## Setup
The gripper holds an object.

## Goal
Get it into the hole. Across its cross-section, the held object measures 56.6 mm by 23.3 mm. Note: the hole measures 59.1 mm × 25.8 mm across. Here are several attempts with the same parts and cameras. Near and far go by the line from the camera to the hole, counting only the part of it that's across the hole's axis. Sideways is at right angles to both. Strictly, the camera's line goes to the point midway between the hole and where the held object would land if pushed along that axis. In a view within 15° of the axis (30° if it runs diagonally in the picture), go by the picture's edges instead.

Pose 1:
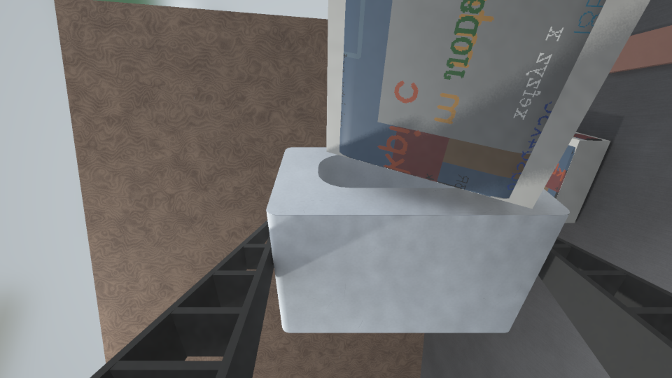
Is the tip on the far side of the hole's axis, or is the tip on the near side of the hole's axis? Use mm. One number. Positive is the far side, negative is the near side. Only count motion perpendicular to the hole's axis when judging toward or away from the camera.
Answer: -12.0
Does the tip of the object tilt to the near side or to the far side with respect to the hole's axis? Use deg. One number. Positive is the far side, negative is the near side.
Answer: 5.5
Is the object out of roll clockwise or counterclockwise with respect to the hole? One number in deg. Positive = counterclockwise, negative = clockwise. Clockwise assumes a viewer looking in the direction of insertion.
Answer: -27.5
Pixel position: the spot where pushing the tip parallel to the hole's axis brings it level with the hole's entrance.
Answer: [418, 188]
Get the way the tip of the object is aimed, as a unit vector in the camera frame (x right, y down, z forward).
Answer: [-0.02, 0.79, 0.61]

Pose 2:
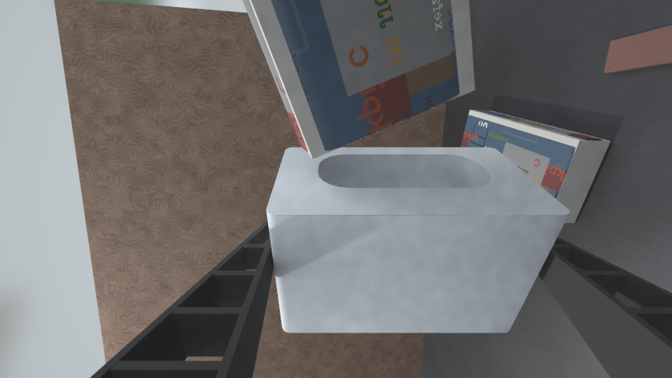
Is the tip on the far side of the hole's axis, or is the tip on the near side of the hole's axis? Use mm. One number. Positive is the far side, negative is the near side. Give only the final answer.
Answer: 2.7
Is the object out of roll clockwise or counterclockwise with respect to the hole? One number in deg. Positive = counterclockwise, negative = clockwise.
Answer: 16.5
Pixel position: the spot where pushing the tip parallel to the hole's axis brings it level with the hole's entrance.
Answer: [375, 163]
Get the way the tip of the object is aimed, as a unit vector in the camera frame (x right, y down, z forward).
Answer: [0.31, 0.81, 0.50]

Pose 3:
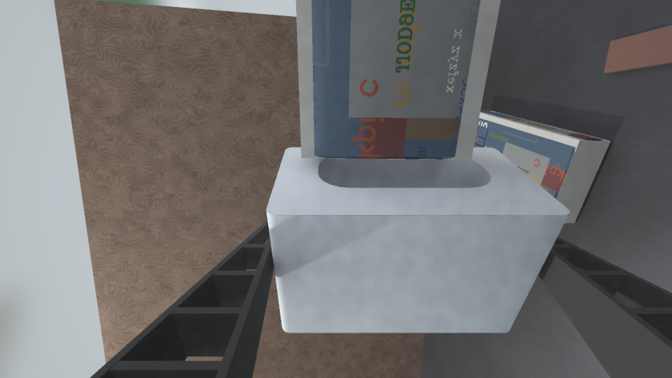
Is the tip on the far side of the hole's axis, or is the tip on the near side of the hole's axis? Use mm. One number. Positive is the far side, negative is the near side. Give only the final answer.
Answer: 4.1
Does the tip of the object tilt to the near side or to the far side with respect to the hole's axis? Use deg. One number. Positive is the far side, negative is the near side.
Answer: -9.3
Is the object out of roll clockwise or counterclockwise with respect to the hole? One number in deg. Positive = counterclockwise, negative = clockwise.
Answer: -2.2
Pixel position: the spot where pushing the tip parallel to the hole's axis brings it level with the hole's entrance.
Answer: [379, 162]
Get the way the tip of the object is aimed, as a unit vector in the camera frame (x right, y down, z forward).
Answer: [0.00, 0.93, 0.37]

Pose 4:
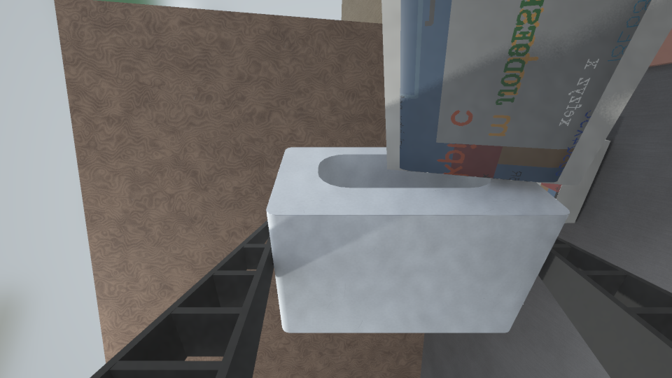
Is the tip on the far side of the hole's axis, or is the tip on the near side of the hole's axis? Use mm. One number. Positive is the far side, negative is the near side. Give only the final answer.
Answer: 8.9
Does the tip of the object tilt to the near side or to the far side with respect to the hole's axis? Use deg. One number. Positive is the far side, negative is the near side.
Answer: 16.2
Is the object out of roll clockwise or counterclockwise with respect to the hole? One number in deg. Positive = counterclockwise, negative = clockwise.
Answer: -19.1
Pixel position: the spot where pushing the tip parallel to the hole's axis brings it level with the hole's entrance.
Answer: [468, 168]
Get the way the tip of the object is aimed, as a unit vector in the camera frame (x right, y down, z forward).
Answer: [0.16, 0.69, 0.70]

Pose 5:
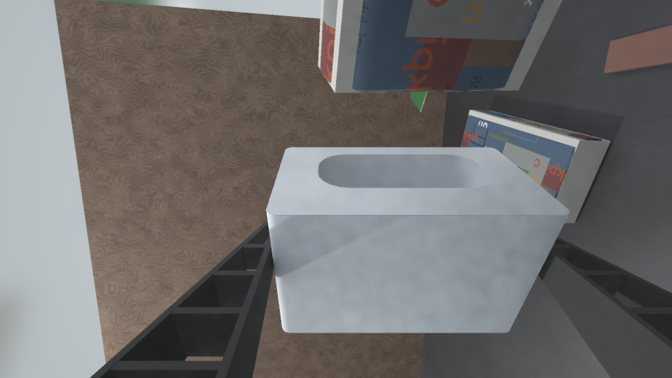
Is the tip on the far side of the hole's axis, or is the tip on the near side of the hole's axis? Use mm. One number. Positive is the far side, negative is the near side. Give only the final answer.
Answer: -0.7
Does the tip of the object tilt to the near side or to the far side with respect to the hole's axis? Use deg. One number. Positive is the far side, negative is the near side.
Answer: 6.9
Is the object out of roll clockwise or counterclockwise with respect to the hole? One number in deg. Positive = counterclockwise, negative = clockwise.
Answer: 13.6
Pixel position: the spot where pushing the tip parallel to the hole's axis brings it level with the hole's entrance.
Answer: [401, 170]
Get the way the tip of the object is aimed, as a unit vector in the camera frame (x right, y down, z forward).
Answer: [-0.08, 0.77, 0.64]

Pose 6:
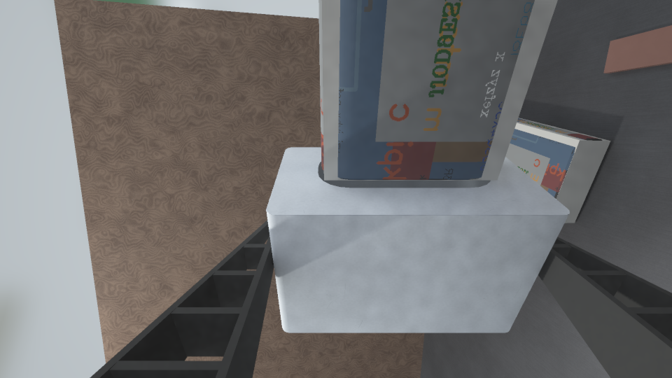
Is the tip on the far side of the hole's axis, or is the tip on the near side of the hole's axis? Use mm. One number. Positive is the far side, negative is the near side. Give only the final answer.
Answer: 0.0
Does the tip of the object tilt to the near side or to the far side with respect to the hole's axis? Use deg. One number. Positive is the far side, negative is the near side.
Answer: 0.0
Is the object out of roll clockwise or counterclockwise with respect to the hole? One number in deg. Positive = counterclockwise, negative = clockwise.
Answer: 0.0
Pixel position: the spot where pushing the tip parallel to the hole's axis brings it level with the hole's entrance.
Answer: [401, 169]
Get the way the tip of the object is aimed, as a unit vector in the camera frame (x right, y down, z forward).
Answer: [0.00, 0.85, 0.52]

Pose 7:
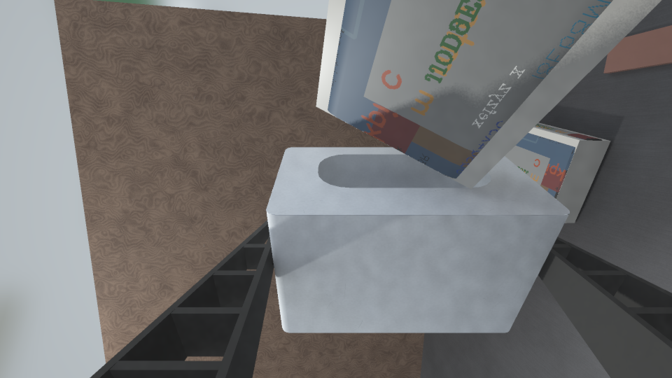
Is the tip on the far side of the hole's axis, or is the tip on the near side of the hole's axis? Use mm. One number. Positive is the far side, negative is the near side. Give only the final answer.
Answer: 2.5
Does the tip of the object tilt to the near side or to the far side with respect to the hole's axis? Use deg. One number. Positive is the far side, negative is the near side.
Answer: 24.6
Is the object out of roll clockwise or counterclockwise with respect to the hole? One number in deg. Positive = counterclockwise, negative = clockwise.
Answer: -29.2
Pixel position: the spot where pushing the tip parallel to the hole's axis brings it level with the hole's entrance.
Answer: [396, 165]
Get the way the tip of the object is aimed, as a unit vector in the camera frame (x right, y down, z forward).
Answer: [-0.13, 0.52, 0.85]

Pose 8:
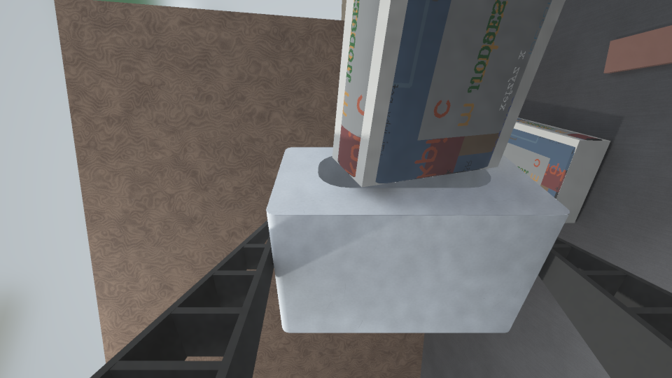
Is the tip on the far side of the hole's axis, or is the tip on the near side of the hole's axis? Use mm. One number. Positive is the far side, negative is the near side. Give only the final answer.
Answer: 1.5
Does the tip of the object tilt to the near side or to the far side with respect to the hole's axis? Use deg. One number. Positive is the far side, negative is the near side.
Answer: -2.1
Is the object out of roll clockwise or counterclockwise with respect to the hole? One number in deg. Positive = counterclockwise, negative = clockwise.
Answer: 23.2
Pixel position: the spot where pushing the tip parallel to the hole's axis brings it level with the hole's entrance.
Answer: [414, 169]
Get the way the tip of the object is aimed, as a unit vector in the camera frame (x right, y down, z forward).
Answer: [-0.08, 0.86, 0.51]
